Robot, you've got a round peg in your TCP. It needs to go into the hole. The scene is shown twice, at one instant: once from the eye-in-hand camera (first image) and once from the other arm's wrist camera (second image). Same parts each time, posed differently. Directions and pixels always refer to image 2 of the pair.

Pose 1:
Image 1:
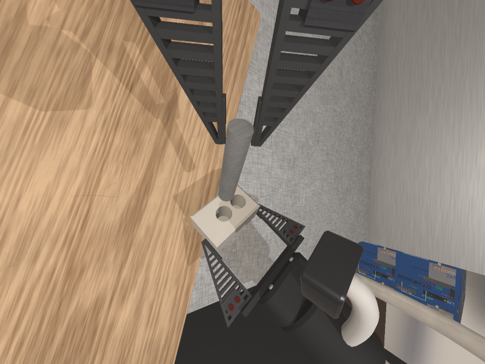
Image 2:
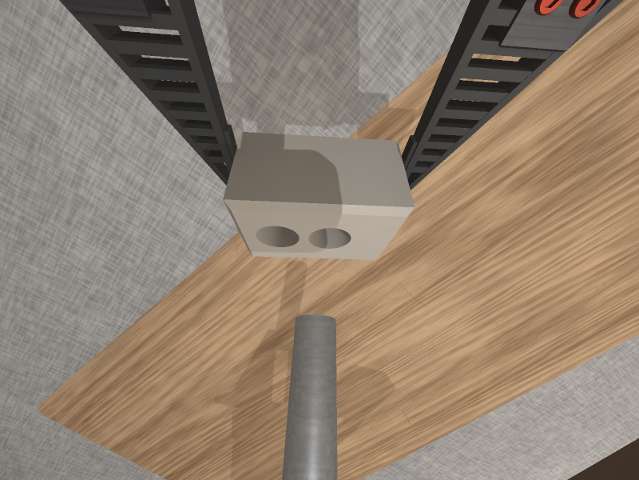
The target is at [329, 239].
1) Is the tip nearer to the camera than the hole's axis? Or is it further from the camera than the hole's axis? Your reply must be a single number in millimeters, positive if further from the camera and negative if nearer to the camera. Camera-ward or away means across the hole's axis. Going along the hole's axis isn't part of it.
3.9
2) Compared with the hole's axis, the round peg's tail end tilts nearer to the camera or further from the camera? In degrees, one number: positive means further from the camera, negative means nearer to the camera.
-3
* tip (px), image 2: [315, 319]

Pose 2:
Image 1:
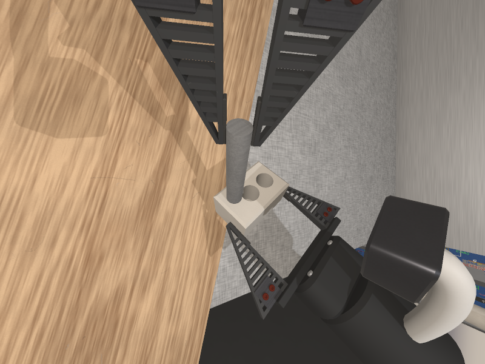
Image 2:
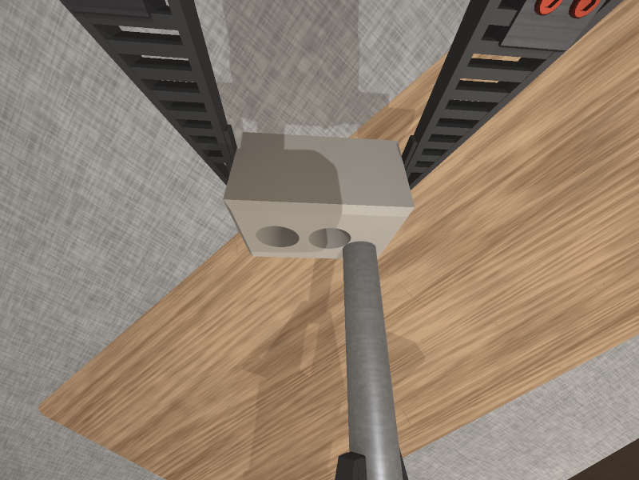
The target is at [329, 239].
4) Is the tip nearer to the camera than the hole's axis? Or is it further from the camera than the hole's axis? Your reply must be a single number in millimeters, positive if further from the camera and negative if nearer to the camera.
10.0
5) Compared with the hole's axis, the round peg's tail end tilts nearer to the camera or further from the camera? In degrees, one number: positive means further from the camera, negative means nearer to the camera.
0
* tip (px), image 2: [359, 249]
